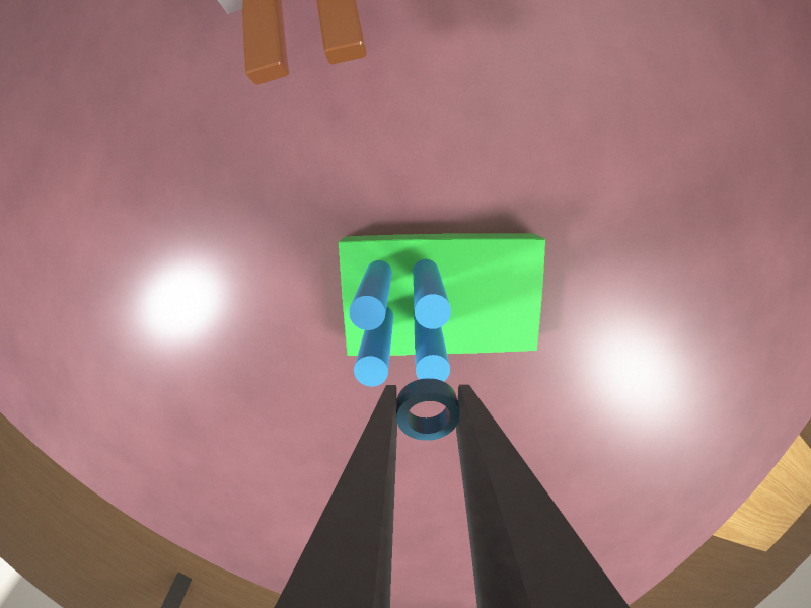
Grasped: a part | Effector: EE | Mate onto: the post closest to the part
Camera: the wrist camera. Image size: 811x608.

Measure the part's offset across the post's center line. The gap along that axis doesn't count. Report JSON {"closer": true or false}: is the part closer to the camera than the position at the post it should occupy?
{"closer": true}

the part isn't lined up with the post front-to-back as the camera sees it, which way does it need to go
back, away from the camera

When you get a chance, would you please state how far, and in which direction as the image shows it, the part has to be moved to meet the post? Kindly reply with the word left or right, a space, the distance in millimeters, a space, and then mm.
right 3.2 mm

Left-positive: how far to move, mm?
-3.2 mm

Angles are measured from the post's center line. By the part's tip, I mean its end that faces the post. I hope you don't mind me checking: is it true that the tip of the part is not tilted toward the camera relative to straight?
No

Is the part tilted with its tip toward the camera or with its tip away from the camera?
It's tilted 7° with its tip toward the camera.
